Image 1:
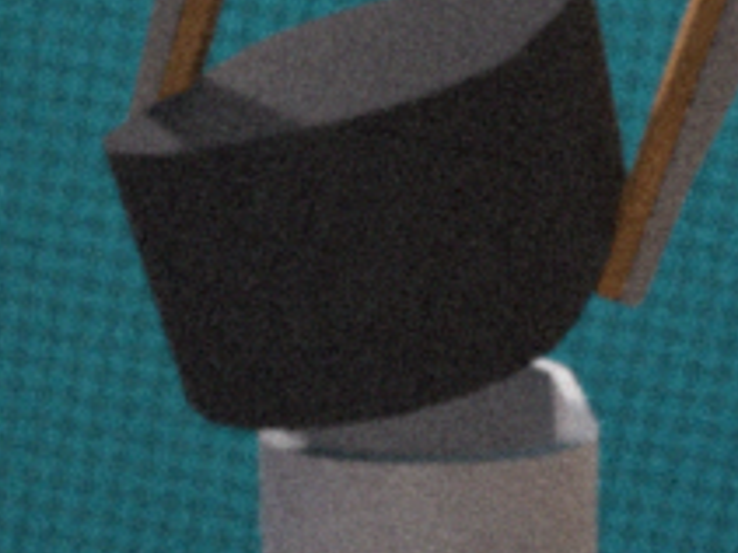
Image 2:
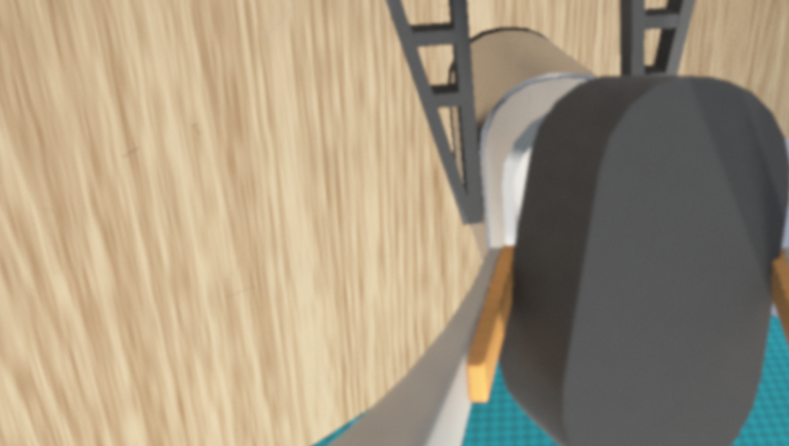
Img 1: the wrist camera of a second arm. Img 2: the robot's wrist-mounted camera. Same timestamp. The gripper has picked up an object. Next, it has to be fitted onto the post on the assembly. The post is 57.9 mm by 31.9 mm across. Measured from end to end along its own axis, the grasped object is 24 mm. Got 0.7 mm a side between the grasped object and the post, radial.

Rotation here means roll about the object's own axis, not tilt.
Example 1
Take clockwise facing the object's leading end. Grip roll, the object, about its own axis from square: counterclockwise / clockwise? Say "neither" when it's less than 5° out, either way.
counterclockwise
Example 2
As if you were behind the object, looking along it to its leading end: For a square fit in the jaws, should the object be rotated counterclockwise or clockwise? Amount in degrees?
counterclockwise, 11.0°
